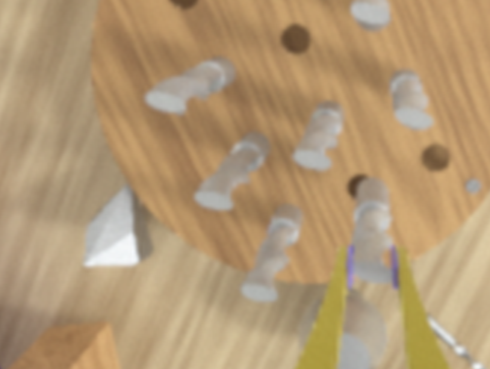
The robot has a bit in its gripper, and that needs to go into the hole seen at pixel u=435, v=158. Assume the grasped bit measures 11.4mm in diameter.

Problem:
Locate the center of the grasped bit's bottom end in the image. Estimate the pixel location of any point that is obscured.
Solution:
[372, 192]

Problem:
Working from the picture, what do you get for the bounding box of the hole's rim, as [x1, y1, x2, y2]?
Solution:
[420, 143, 450, 172]

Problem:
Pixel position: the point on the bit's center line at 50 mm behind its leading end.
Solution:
[372, 225]

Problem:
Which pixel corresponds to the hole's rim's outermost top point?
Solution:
[436, 143]

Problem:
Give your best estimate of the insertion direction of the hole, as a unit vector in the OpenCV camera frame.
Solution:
[0.01, -0.22, 0.98]

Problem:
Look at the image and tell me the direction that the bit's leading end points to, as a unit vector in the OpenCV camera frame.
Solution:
[0.00, -0.13, 0.99]

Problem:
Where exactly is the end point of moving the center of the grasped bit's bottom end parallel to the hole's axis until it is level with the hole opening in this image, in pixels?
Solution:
[372, 179]

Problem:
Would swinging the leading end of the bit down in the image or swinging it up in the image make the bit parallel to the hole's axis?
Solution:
Up

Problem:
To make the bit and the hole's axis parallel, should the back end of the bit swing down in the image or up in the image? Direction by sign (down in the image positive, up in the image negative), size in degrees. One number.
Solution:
5

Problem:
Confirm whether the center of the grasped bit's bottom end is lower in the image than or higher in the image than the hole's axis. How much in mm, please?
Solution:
Lower, 8.6 mm

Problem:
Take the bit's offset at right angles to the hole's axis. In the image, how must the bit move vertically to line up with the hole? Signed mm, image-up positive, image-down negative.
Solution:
+8.6 mm
